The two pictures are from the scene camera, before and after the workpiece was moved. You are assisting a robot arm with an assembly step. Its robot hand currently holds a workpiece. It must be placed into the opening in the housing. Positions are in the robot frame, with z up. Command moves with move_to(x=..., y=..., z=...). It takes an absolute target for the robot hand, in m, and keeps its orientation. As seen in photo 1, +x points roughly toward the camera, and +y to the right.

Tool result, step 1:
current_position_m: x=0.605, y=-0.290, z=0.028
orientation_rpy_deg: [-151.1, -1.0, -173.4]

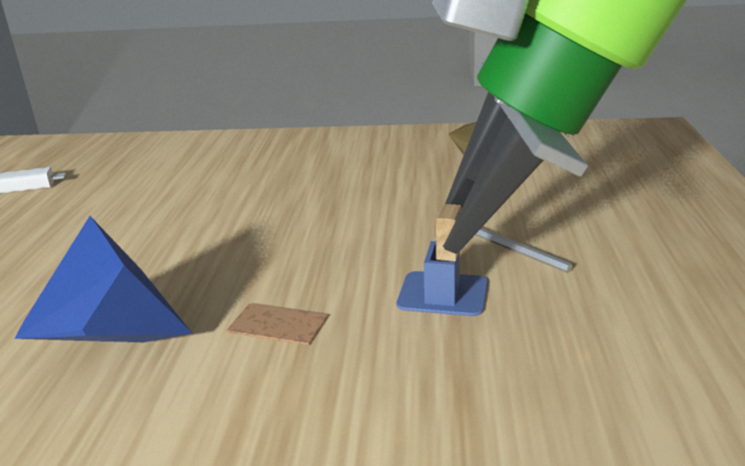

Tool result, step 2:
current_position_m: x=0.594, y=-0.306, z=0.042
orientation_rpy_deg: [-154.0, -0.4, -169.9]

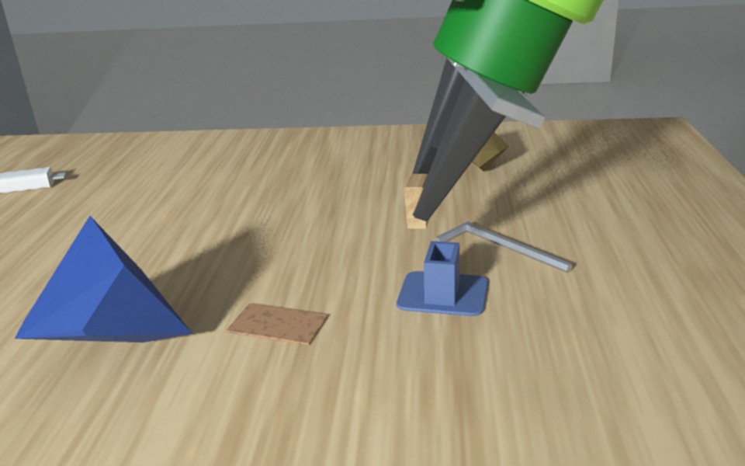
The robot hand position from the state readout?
x=0.594, y=-0.306, z=0.042
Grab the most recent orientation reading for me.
[-154.0, -0.4, -169.9]
